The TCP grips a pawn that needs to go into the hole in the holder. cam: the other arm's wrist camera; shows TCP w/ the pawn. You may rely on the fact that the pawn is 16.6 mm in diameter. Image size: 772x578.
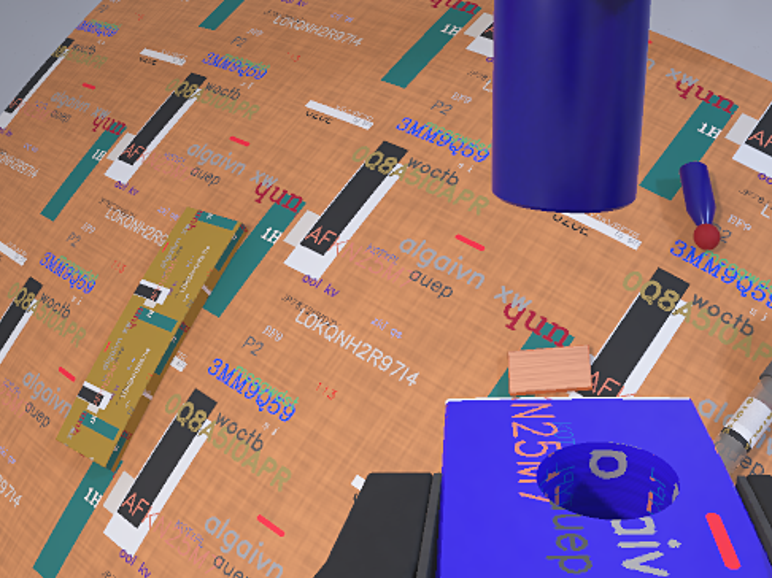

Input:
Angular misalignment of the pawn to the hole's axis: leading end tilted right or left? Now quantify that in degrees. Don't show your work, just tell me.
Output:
1.2 degrees left

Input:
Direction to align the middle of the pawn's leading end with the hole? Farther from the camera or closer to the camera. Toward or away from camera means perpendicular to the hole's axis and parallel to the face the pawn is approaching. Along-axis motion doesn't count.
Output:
Farther

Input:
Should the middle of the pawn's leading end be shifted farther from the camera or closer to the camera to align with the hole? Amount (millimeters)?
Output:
4 mm farther

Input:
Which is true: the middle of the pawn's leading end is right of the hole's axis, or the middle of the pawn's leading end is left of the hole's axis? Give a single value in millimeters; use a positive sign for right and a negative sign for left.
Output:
-8

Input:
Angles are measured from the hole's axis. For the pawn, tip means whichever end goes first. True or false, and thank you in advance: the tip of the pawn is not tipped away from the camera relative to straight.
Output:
False

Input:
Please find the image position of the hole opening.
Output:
[608, 478]

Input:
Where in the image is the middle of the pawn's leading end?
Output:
[563, 195]

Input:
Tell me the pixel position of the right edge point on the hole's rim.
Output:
[679, 483]

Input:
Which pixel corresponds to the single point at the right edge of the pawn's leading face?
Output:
[631, 200]

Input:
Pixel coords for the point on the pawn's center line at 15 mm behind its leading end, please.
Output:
[569, 69]

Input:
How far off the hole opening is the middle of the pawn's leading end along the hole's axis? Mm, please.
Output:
41 mm

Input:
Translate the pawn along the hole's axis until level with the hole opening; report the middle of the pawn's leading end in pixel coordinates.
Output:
[553, 489]

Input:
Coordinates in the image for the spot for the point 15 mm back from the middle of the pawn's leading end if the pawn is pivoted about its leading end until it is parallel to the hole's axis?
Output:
[567, 68]

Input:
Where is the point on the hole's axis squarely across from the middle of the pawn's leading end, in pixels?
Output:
[629, 192]

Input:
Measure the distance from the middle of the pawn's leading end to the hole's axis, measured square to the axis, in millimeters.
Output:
9
